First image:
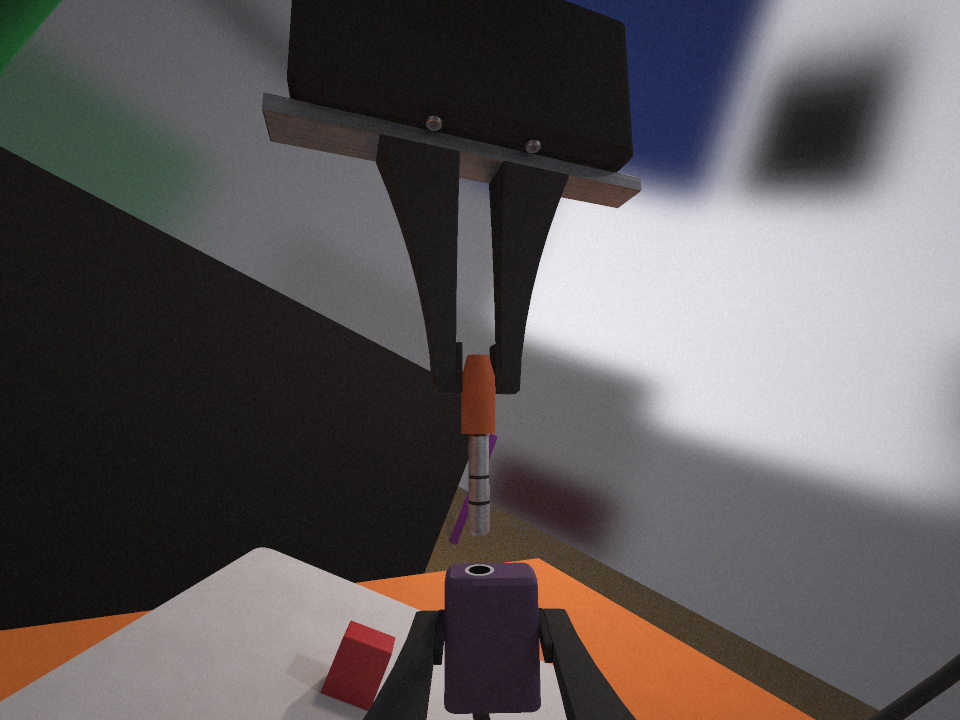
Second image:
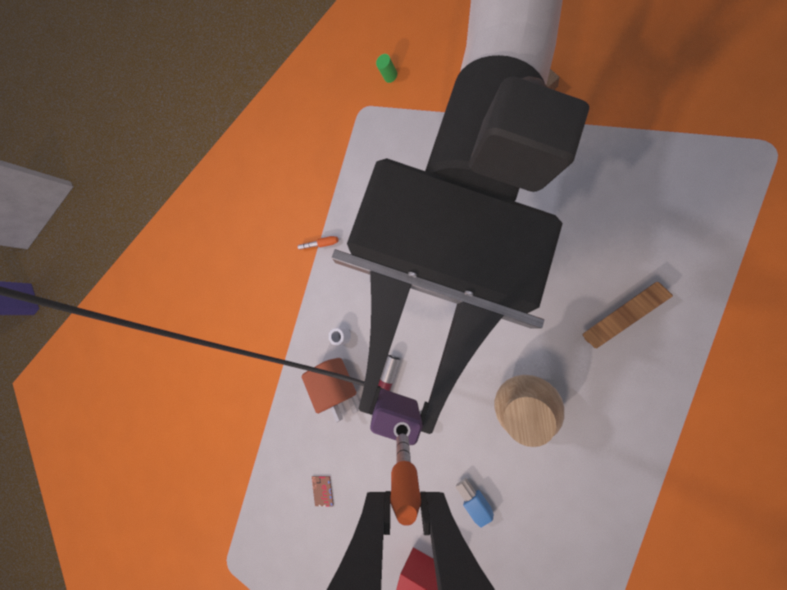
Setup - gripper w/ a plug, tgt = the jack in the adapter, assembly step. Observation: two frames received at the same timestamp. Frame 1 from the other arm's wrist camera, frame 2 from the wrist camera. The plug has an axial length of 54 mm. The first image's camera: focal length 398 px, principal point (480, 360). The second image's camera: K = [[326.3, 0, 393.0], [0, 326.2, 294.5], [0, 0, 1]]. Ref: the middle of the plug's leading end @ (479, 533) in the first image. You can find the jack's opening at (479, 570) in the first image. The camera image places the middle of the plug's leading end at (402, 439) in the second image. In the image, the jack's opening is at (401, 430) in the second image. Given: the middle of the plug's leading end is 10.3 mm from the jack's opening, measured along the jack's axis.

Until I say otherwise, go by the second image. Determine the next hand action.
It's lined up and straight, so push it straight in.
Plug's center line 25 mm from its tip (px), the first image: (478, 449)
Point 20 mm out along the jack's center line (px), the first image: (478, 500)
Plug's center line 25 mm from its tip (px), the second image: (403, 466)
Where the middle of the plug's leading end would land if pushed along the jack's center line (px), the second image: (401, 430)
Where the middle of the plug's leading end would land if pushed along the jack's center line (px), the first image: (479, 570)
